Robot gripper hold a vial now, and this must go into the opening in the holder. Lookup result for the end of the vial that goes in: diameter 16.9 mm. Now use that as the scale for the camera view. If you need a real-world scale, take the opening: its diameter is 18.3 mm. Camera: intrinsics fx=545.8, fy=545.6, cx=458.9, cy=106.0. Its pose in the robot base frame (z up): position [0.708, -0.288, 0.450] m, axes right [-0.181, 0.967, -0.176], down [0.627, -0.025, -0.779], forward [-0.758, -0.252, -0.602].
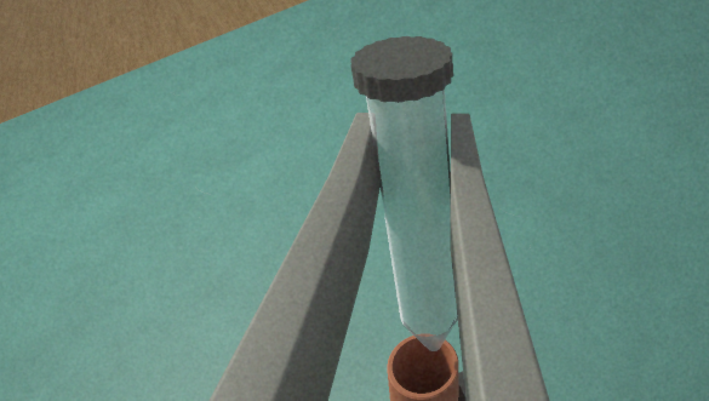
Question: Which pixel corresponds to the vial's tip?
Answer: (434, 344)
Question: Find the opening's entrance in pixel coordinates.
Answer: (423, 363)
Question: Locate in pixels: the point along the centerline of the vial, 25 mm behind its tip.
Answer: (427, 286)
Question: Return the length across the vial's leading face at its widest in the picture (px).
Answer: 14
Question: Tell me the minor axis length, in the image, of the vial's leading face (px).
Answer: 12
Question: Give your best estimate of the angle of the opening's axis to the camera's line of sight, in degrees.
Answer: 34
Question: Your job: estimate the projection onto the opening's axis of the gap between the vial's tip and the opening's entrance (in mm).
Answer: 6
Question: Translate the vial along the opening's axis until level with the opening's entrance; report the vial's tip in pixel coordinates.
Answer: (434, 357)
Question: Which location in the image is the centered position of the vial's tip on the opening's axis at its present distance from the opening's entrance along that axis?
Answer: (422, 351)
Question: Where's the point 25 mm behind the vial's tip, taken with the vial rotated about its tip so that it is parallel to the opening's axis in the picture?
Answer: (432, 286)
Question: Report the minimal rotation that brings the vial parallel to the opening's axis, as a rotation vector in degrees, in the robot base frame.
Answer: [-3, 0, 0]
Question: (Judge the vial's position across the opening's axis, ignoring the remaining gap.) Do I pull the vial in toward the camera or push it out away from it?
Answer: Pull it in toward the camera, 2 mm.
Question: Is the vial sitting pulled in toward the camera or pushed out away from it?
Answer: Pushed out away from the camera, 2 mm.
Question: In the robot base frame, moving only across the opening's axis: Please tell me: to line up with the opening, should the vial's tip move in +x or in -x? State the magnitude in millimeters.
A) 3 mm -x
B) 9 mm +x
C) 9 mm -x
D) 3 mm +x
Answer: D
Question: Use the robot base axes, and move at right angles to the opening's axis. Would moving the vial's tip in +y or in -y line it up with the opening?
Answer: -y
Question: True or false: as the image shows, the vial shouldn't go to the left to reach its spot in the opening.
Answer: False
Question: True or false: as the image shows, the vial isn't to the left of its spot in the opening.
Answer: True
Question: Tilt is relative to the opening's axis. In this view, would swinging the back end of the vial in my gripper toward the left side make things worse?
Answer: Yes
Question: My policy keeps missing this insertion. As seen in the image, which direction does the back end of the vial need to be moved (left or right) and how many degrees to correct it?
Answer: Right, 3 degrees
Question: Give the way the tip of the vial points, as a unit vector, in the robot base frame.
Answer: [0.15, -0.10, -0.98]
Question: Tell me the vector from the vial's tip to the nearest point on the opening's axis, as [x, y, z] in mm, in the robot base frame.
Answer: [2.6, -2.7, 0.8]
